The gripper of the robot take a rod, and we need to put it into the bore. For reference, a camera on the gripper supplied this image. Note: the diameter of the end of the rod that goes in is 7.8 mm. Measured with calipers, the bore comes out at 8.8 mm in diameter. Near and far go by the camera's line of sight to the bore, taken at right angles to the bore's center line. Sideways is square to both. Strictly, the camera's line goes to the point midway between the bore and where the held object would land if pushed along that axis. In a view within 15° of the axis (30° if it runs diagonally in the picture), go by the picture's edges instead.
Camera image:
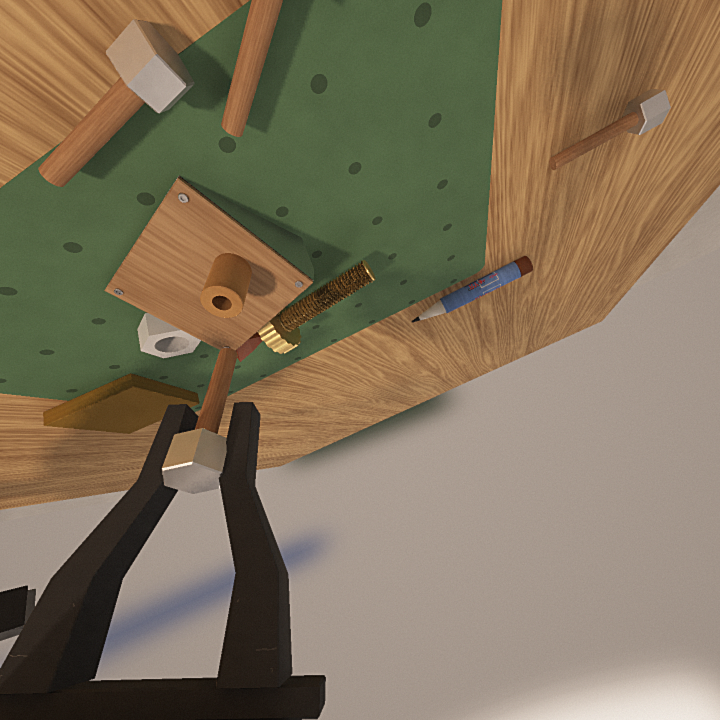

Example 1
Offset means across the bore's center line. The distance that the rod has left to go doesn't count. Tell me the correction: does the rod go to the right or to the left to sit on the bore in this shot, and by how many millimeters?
To the left, 8.7 millimeters

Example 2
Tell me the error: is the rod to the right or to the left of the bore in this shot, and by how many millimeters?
To the right, 8.7 millimeters

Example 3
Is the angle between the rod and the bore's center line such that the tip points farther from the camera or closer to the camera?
Farther

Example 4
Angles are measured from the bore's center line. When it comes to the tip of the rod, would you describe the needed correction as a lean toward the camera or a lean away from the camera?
Toward

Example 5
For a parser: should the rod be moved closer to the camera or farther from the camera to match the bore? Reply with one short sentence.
It should be moved closer to the camera.

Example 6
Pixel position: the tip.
(228, 354)

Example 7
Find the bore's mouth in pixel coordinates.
(221, 303)

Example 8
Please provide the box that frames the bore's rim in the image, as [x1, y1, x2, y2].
[212, 295, 231, 310]

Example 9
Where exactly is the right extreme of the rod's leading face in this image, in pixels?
(237, 356)

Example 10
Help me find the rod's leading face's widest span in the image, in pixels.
18 px

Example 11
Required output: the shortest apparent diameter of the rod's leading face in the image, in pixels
13 px

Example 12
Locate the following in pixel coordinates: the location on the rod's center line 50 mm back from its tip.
(200, 450)

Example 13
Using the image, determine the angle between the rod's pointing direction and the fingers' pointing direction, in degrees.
13.7°

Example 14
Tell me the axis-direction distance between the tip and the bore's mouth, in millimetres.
22.8 mm

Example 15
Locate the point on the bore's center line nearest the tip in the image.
(210, 337)

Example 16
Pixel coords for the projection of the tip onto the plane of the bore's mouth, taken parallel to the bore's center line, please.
(237, 319)

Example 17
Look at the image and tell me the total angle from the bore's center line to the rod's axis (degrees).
7.2°
